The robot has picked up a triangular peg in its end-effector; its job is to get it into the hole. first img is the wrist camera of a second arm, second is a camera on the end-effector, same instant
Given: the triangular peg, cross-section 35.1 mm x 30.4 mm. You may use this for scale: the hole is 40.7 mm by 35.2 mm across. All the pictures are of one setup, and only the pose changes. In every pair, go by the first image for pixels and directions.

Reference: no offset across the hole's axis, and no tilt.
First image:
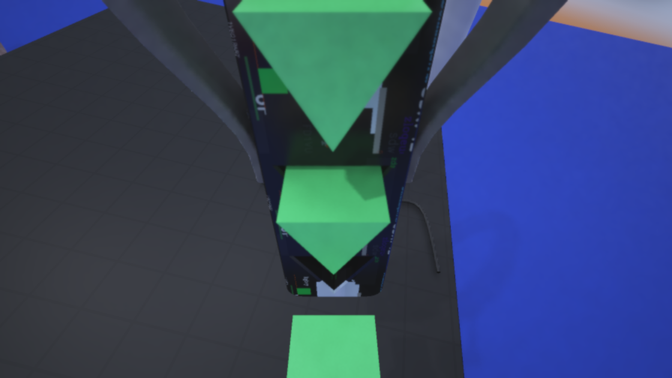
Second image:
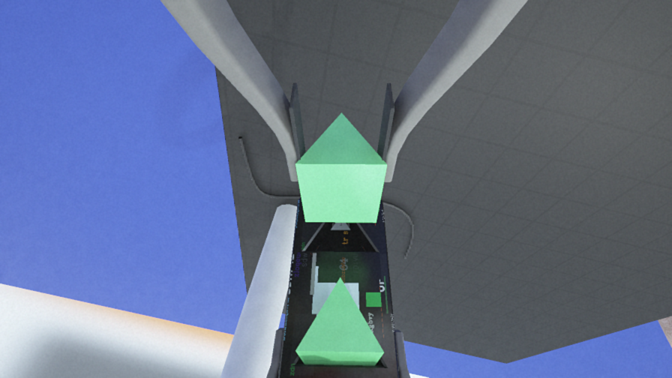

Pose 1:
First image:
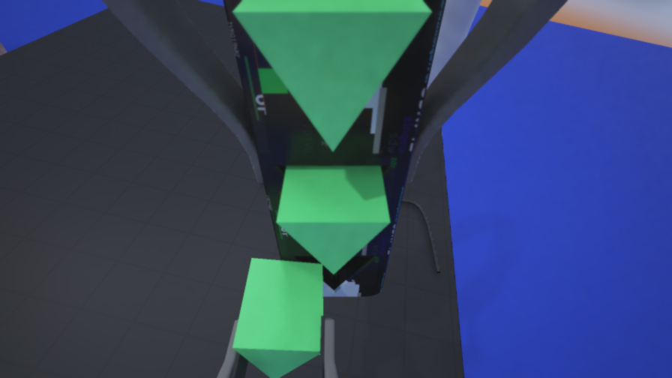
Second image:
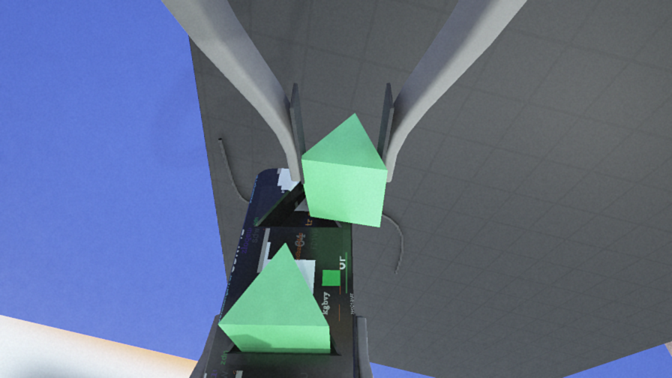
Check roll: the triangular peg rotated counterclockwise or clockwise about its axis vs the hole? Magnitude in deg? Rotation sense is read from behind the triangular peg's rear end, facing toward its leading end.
11° clockwise
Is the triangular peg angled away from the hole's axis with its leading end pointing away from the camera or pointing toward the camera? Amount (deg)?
6° away
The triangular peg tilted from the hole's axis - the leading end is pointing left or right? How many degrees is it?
2° left
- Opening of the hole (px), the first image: (333, 270)
